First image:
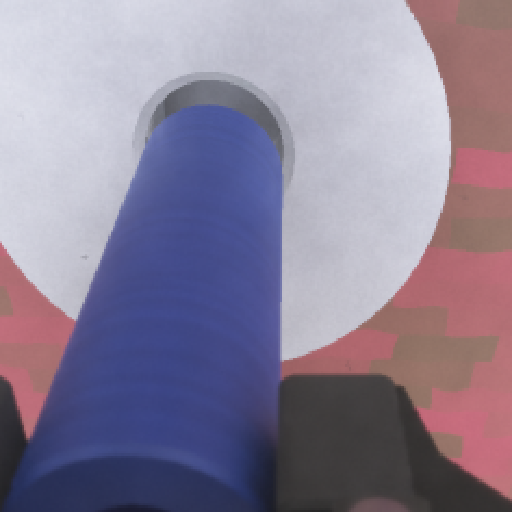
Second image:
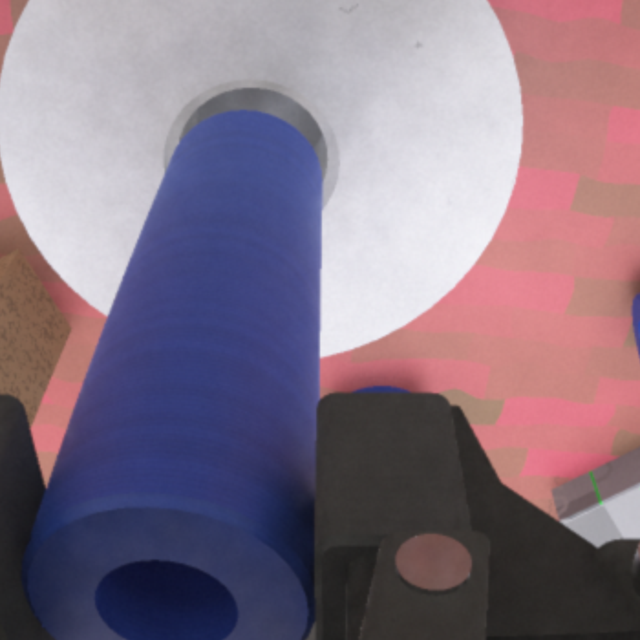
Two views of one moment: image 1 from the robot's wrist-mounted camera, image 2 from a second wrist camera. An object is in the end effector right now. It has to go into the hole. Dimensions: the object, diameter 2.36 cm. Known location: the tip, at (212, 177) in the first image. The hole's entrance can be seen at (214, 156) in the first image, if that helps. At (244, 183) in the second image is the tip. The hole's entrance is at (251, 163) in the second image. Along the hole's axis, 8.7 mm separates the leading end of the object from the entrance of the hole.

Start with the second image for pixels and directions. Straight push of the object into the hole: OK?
Yes. It's lined up and straight, so guide it straight in.

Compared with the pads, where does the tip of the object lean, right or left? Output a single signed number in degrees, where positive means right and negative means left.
0
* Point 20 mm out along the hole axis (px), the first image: (204, 204)
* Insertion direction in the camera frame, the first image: [-0.01, -0.63, 0.77]
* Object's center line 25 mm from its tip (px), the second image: (228, 260)
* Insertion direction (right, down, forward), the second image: [-0.01, -0.63, 0.77]
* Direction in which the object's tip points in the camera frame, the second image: [-0.01, -0.64, 0.77]
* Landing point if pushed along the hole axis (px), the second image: (249, 162)
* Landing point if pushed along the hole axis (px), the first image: (216, 157)
